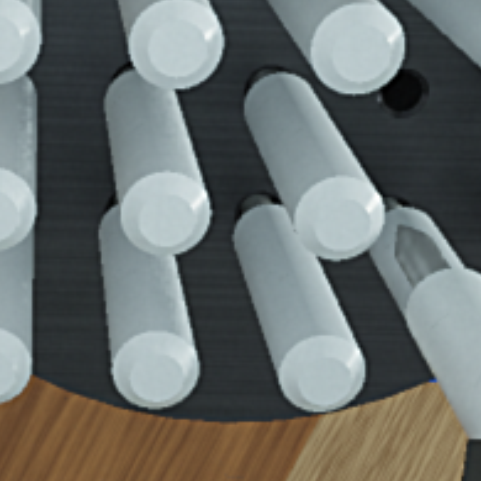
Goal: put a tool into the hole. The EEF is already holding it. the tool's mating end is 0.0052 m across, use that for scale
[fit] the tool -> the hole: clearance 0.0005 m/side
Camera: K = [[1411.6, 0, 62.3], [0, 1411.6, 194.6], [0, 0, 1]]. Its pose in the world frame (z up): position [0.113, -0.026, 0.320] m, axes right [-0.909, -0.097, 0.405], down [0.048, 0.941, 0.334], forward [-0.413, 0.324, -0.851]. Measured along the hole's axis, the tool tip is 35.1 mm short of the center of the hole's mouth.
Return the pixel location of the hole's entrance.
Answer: (403,93)

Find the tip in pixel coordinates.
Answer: (400,226)

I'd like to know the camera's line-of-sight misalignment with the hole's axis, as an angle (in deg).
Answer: 21.8°

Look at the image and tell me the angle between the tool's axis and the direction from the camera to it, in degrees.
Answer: 26.2°

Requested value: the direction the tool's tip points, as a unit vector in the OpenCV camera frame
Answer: [-0.01, -0.36, 0.93]

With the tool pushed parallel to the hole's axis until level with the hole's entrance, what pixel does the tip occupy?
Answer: (346,141)

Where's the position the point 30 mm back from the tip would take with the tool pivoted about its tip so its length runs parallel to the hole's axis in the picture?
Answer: (464,326)

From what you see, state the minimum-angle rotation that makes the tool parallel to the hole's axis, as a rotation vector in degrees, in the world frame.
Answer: [0, 0, 0]

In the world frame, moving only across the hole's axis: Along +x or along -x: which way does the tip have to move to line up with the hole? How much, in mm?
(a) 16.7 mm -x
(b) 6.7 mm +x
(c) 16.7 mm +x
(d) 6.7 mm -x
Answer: d

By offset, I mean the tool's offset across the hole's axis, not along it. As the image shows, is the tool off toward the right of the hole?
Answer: No

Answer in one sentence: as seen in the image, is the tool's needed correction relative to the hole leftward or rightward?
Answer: Its needed correction is rightward.

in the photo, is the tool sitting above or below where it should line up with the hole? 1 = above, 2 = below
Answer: 2

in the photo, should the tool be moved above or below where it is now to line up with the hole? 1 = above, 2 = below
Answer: 1

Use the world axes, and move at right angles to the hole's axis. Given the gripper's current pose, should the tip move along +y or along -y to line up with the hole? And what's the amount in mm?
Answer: -y, 8.5 mm

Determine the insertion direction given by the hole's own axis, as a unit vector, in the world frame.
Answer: [-0.39, -0.03, -0.92]

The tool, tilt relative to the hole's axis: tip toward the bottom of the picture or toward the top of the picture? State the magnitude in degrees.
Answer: Up, 0.4°

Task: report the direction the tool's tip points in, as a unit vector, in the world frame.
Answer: [-0.39, -0.03, -0.92]

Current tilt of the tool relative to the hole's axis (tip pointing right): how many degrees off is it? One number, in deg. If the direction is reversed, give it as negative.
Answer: 0.1

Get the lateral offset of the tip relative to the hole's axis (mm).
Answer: 11.3 mm

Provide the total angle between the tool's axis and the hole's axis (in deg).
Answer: 0.4°
